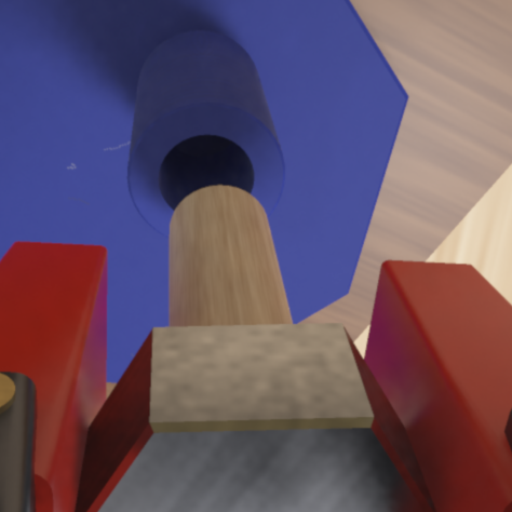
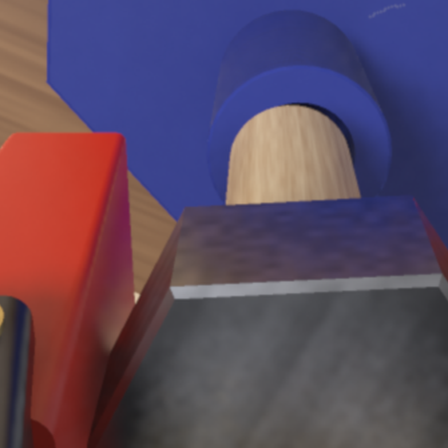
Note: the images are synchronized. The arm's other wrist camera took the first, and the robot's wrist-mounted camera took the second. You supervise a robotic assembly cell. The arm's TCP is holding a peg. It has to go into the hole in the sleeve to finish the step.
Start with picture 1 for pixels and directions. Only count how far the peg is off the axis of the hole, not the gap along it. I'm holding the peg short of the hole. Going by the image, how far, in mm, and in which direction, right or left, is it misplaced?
1.1 mm, right
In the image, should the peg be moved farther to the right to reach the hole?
No
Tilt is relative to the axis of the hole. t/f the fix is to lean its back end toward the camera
false
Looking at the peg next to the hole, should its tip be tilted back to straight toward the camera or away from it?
Its tip should be tilted back toward the camera.
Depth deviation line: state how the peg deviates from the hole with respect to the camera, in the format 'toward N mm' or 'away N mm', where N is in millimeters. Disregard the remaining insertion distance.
away 3.0 mm
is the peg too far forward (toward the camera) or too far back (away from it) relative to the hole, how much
too far back, 3.0 mm
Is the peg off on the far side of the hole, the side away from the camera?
Yes
